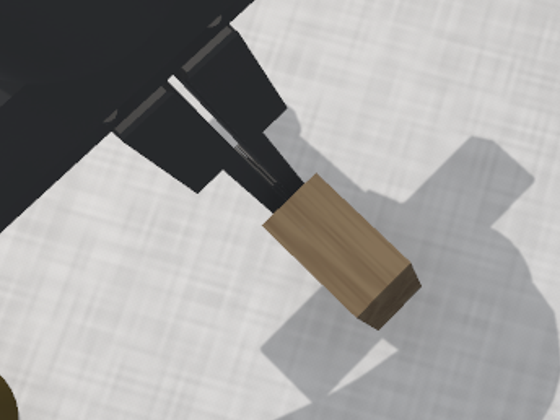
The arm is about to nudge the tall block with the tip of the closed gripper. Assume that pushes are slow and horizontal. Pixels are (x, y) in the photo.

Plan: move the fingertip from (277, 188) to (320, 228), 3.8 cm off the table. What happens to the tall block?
It slides along with almost no turn.
